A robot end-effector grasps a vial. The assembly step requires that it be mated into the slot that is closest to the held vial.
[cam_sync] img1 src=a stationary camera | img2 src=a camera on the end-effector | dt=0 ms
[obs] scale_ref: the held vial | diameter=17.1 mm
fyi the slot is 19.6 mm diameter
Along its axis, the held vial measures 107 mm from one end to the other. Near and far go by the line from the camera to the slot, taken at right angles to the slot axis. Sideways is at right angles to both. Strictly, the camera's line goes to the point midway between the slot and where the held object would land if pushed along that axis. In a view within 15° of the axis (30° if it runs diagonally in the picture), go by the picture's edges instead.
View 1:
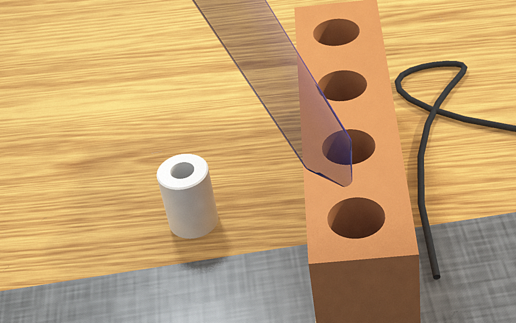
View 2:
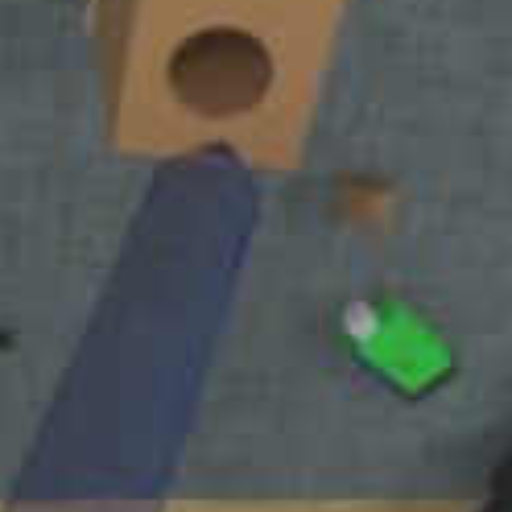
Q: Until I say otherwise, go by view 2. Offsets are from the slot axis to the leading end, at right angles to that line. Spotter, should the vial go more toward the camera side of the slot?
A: Yes
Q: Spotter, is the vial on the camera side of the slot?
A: No
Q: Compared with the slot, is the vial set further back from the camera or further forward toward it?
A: Further back
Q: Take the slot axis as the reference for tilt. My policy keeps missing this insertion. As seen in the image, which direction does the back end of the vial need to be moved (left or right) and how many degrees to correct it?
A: Right, 19 degrees
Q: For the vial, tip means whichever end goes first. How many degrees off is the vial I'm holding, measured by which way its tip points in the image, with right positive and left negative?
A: 19°
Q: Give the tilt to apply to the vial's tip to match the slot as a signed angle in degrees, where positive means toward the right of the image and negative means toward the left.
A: -19°
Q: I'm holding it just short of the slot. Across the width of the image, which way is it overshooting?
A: To the left.
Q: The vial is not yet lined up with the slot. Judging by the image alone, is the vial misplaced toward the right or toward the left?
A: Toward the left
